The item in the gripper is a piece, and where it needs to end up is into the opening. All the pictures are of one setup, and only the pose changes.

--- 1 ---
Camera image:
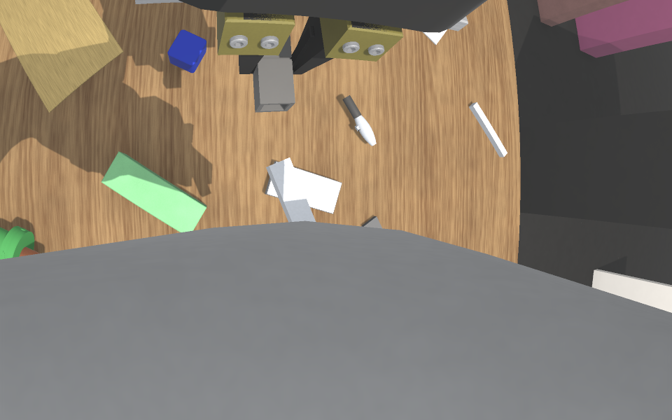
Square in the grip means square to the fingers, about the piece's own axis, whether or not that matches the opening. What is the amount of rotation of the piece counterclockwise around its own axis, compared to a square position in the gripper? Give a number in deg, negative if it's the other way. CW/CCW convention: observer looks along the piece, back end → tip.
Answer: -21.2
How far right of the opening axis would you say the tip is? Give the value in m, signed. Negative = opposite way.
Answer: -0.0005
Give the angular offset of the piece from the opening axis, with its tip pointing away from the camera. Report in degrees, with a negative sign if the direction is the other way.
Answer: -4.9
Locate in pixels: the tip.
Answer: (277, 162)
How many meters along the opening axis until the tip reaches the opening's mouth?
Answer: 0.0200 m

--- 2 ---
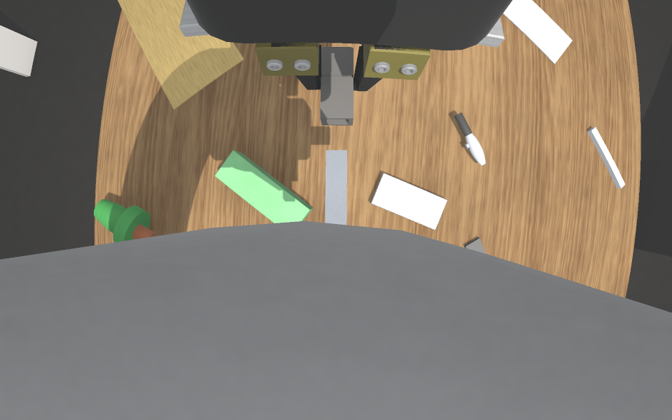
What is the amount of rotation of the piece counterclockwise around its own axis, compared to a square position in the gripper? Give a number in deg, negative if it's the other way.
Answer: 0.0
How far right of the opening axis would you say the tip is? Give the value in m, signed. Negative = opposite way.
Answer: 0.0000
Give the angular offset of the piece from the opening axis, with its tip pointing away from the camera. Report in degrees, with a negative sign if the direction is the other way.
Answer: 0.0
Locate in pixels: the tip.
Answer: (336, 151)
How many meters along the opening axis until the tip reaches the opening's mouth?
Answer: 0.0119 m

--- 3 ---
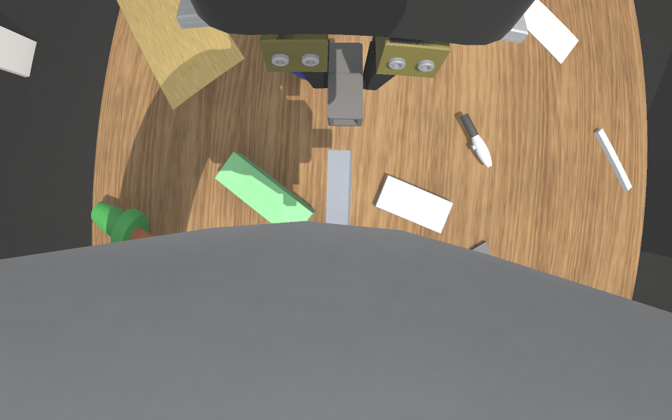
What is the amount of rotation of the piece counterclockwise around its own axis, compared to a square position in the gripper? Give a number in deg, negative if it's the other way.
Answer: 6.7
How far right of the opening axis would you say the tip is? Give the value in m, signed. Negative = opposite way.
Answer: -0.0016
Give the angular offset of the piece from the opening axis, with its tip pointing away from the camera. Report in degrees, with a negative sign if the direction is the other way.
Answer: -5.2
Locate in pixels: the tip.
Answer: (340, 150)
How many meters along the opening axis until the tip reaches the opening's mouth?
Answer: 0.0101 m

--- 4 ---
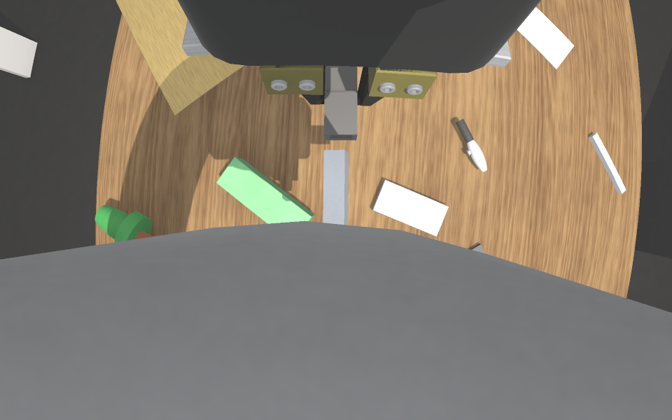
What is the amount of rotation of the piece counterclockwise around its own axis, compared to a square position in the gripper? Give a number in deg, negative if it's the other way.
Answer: 10.9
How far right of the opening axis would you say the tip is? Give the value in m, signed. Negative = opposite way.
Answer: -0.0016
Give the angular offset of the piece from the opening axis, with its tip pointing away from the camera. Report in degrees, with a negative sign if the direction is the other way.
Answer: 0.0
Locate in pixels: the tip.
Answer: (336, 151)
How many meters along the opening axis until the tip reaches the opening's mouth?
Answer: 0.0057 m
